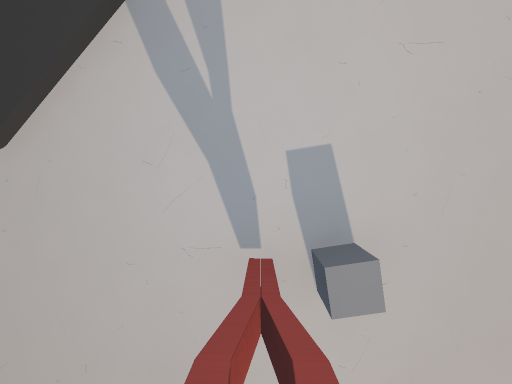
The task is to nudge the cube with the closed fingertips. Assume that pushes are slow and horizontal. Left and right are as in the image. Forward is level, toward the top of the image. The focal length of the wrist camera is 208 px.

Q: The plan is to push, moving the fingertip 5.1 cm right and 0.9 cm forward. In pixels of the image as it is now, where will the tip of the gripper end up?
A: (349, 259)

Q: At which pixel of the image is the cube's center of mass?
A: (344, 277)

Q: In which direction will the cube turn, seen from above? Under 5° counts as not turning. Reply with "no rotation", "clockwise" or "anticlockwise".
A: clockwise

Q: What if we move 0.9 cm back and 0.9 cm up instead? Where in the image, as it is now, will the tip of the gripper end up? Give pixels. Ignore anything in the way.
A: (260, 298)

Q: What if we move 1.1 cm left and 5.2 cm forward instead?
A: (242, 184)

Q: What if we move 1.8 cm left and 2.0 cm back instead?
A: (229, 308)
